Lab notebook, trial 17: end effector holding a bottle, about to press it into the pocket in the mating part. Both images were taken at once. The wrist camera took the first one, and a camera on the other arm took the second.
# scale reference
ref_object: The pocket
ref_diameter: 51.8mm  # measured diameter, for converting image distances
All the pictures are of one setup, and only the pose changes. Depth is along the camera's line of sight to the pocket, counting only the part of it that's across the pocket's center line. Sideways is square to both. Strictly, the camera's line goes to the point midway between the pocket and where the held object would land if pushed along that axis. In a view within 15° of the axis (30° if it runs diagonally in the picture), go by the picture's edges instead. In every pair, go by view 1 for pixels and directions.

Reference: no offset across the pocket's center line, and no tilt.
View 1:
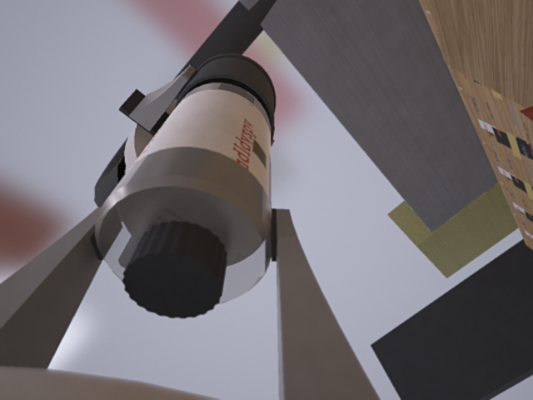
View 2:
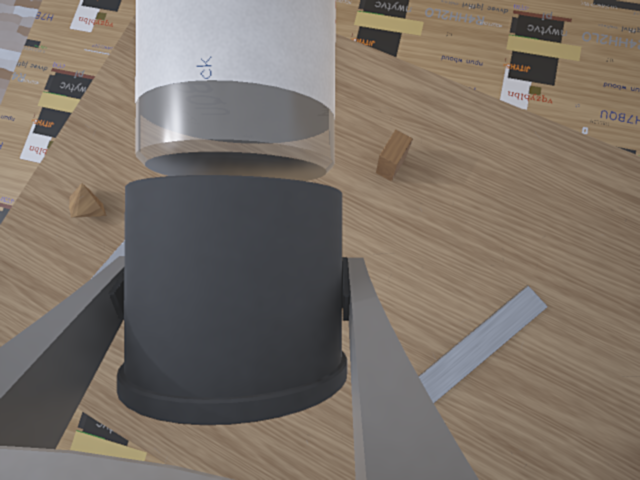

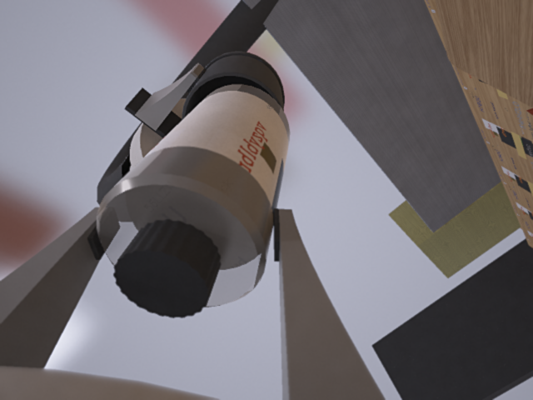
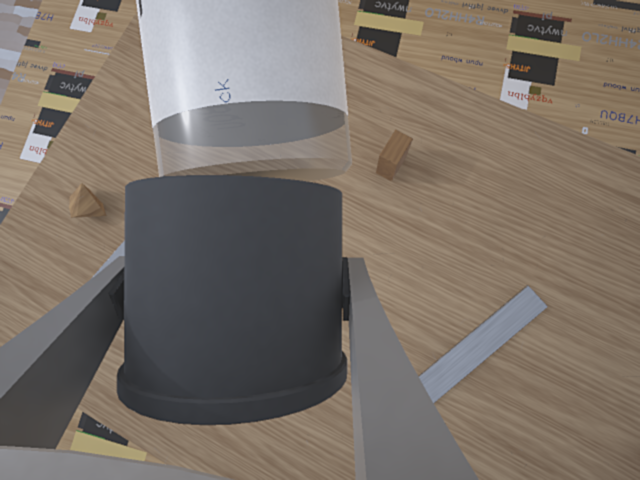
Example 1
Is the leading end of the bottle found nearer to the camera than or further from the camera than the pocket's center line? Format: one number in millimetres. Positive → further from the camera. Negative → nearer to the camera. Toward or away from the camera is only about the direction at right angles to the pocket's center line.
1.0
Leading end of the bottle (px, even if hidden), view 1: (242, 132)
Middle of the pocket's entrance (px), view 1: (233, 126)

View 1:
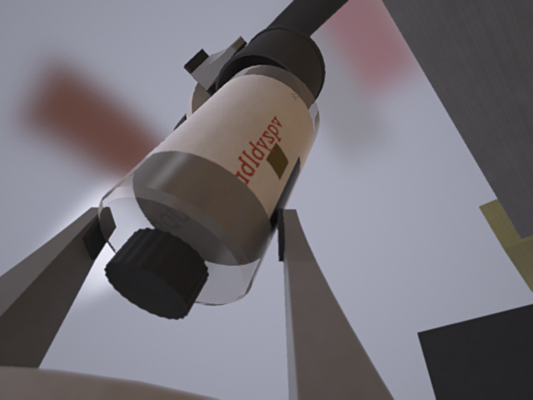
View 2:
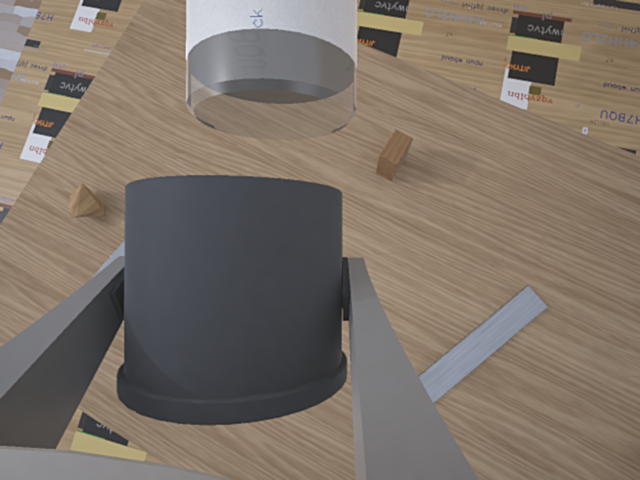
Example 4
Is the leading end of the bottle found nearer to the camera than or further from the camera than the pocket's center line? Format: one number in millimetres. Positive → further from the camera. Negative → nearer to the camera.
-13.2
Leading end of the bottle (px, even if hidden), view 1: (270, 115)
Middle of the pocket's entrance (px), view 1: (258, 102)

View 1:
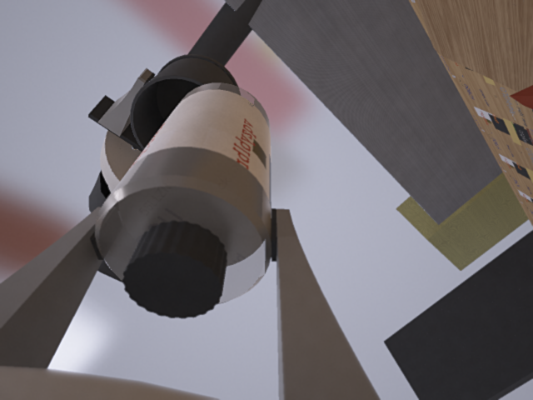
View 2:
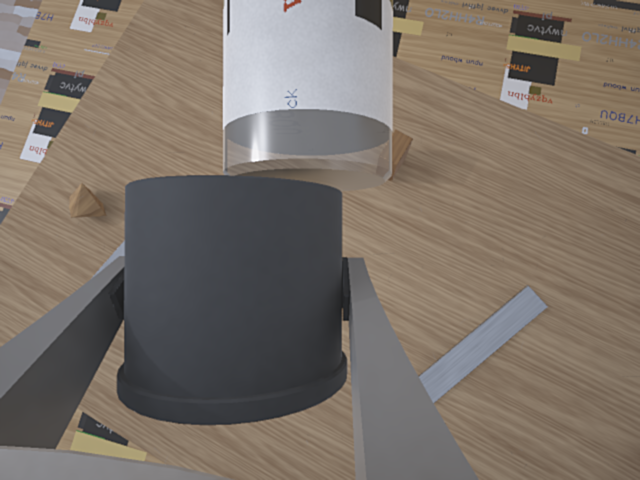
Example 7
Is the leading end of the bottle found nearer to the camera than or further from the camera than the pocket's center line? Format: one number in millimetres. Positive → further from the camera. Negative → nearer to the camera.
-11.5
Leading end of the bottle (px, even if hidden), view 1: (222, 131)
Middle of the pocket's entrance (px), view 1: (181, 128)
